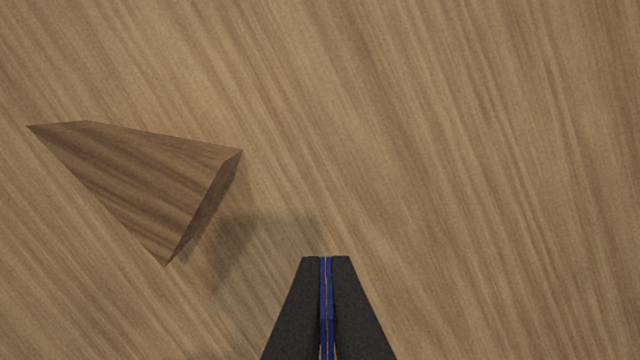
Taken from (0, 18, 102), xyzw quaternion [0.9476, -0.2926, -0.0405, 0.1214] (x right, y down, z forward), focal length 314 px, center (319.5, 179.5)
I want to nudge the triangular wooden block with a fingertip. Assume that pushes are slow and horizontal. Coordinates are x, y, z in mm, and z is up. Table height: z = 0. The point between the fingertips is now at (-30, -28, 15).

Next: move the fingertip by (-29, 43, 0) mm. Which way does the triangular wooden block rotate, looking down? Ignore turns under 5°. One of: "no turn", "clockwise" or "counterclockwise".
clockwise

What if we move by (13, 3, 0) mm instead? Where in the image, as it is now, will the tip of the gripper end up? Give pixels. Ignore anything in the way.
(355, 250)
